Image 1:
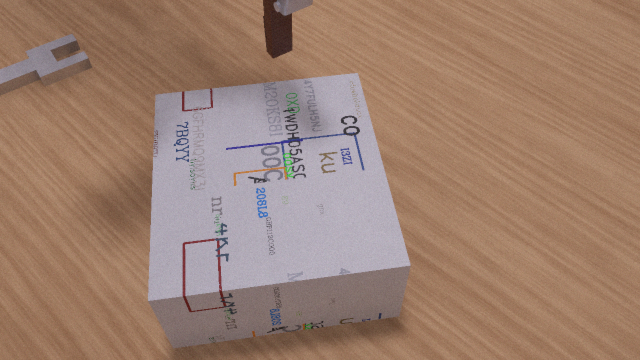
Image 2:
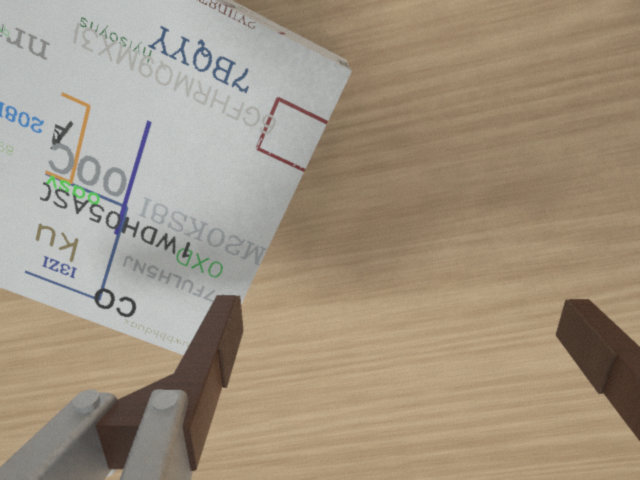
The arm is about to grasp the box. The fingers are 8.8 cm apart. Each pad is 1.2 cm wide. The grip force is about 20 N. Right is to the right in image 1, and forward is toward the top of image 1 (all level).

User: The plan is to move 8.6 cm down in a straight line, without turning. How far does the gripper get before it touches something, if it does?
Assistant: About 2.5 cm
